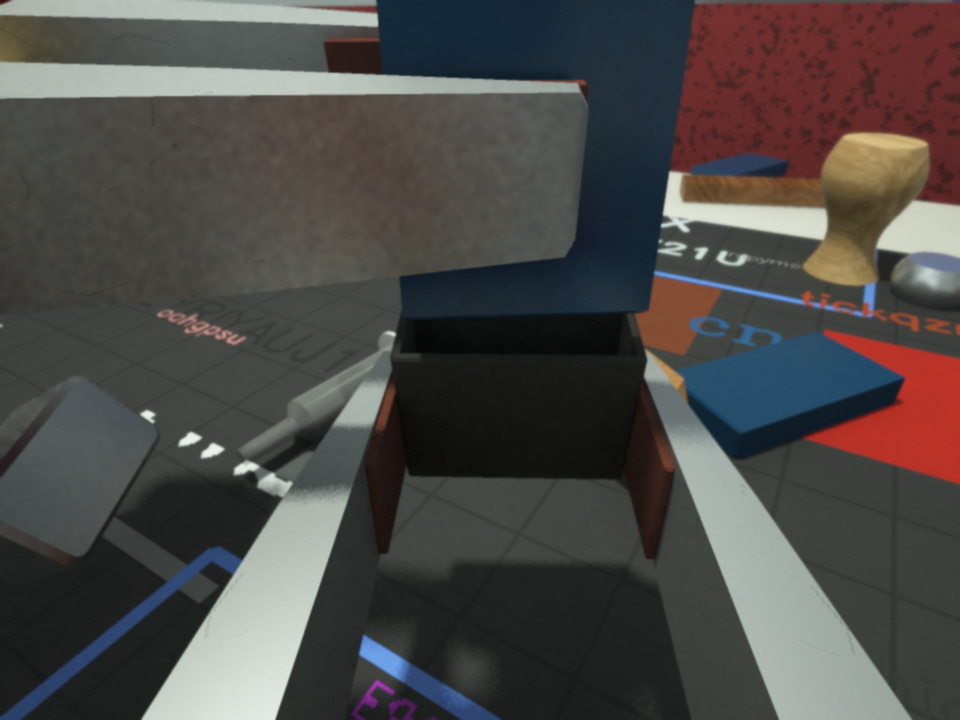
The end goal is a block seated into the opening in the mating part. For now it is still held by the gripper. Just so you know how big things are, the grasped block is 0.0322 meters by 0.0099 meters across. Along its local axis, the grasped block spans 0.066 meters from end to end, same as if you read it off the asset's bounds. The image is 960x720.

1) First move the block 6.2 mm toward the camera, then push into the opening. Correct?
Not yet. That move goes the wrong way. Tilt the block's tail end 10° toward the camera, pivoting on its leading end. Roll it 5° clockwise, as seen from its tail end. Move the block 6.2 mm away from the camera. Then guide it straight in.

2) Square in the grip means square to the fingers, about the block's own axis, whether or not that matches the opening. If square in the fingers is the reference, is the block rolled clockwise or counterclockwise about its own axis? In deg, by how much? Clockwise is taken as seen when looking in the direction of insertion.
Counterclockwise, 5°
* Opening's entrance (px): (517, 328)
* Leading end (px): (522, 303)
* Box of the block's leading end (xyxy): [409, 288, 641, 319]
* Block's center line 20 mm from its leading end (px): (527, 151)
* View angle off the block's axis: 66°
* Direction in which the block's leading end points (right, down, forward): [0.00, 0.86, 0.50]
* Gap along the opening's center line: 9.0 mm
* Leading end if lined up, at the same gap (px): (518, 278)
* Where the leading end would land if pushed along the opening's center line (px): (520, 353)
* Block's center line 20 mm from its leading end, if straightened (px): (527, 160)
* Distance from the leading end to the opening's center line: 6.3 mm
